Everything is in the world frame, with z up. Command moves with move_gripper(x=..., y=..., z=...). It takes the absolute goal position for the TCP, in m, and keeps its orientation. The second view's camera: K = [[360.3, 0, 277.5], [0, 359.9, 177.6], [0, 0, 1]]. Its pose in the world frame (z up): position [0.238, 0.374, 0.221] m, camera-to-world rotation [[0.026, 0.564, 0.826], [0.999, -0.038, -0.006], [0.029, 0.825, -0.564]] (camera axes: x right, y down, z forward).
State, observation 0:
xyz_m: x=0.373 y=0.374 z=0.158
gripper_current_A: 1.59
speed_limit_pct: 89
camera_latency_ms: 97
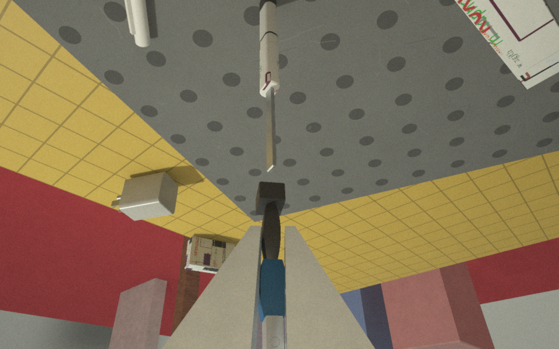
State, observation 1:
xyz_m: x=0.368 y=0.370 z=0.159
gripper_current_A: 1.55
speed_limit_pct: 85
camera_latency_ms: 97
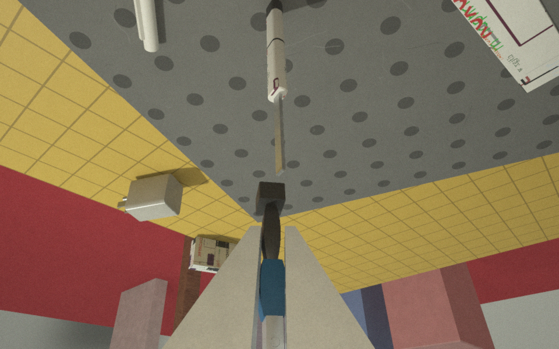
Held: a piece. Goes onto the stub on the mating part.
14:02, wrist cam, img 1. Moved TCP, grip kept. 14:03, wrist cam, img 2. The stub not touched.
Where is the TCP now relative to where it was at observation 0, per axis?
x=-0.005 y=-0.004 z=0.001
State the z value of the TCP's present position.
0.159
